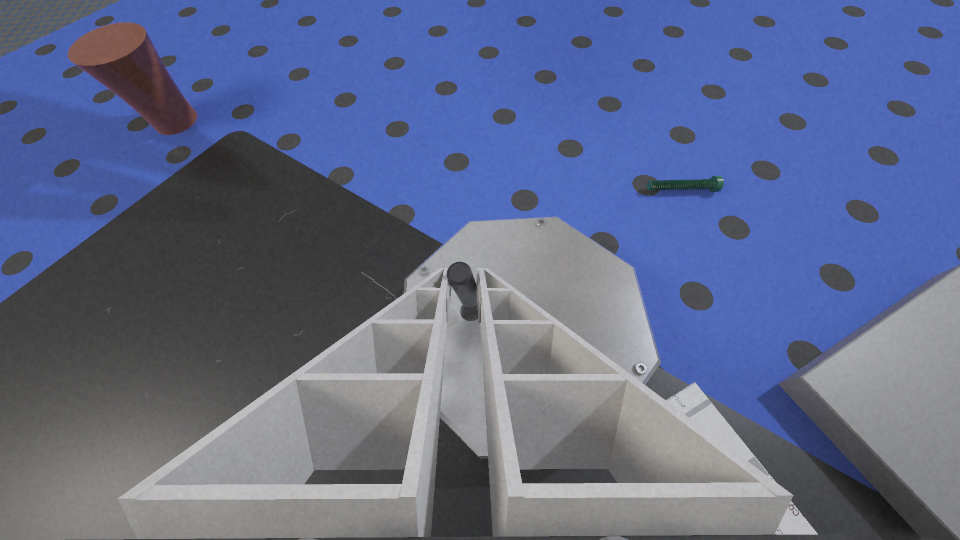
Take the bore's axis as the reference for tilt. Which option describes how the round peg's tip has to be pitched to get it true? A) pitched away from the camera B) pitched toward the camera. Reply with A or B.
B
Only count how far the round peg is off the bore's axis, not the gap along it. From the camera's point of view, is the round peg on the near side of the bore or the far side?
The far side.
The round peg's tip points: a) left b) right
b
